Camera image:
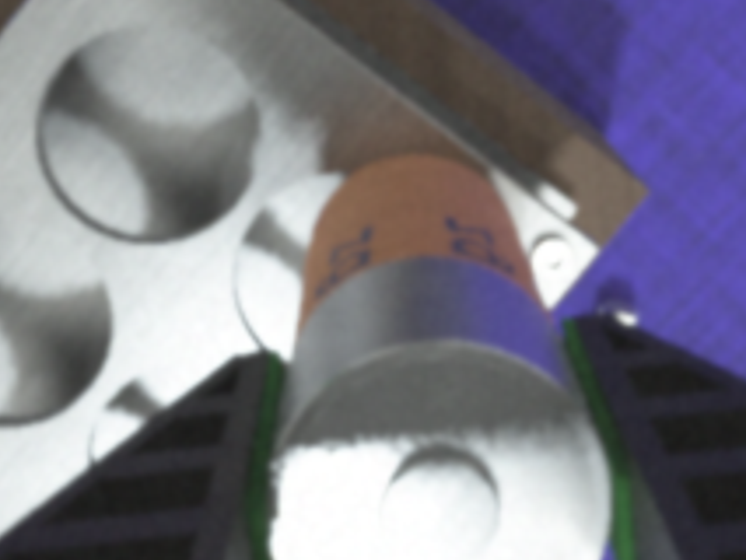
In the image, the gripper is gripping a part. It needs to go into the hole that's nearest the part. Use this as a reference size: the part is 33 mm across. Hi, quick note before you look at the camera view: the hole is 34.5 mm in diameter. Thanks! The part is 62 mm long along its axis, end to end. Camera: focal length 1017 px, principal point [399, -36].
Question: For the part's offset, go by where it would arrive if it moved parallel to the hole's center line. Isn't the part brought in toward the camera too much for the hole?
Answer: Yes
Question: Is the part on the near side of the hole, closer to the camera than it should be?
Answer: Yes
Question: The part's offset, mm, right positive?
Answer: 11 mm
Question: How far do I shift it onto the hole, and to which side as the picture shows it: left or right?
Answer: 11 mm to the left
